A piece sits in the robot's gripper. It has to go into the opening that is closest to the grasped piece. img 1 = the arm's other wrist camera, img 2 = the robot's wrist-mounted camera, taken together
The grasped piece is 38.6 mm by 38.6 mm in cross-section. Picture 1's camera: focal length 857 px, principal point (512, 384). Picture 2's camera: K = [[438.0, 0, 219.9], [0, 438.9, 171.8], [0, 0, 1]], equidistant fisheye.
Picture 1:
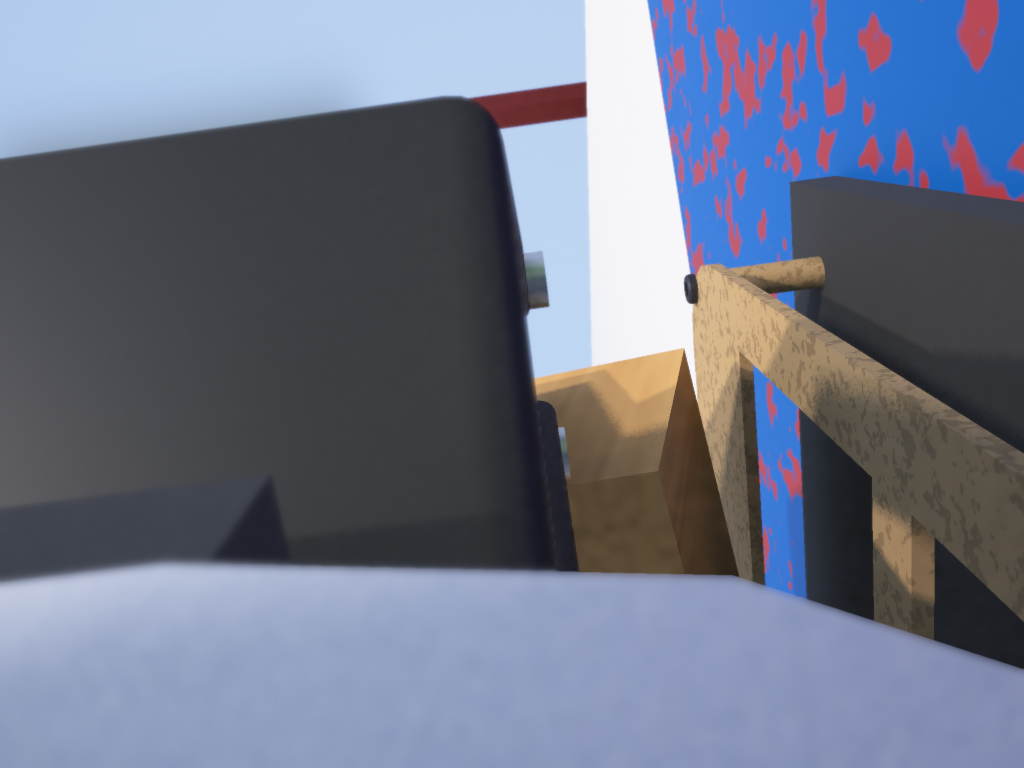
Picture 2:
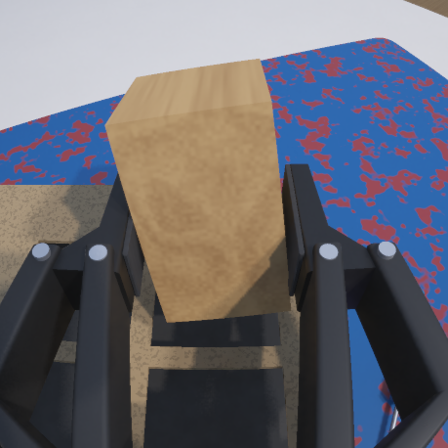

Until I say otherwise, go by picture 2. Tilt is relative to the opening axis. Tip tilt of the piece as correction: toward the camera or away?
As correction, the tip should be tilted 15° away from the camera.
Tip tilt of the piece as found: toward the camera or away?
As found, the tip is tilted 15° toward the camera.
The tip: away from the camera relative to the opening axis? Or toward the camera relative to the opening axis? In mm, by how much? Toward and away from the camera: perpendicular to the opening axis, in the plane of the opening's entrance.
0 mm
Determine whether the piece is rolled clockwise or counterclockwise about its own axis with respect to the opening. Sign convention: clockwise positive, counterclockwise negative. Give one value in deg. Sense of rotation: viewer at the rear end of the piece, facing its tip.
0
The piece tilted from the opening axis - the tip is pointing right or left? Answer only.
right
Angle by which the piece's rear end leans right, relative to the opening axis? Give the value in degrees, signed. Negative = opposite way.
-8
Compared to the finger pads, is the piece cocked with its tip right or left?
right
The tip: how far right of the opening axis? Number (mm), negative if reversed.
4
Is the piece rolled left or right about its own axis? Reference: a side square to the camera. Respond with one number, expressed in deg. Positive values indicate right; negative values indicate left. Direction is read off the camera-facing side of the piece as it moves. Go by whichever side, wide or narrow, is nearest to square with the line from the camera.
-7
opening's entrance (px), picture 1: (798, 576)
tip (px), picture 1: (711, 550)
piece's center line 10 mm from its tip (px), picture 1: (627, 561)
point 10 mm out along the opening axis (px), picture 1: (712, 586)
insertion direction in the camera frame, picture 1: [0.99, -0.13, -0.03]
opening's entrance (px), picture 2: (215, 291)
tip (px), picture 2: (228, 275)
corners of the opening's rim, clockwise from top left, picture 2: (159, 242), (271, 242), (281, 345), (149, 346)
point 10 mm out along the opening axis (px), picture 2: (215, 276)
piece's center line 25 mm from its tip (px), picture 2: (216, 216)
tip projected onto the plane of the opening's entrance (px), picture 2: (228, 290)
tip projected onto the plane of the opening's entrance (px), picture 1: (795, 540)
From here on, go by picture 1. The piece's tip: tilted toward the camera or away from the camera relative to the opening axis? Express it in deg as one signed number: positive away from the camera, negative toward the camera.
-17
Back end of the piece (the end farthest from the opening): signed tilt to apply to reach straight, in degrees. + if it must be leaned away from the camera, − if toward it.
-17°
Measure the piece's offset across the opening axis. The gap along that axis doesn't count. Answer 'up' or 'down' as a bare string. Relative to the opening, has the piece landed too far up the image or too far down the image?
up
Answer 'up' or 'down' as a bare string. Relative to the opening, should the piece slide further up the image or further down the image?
down
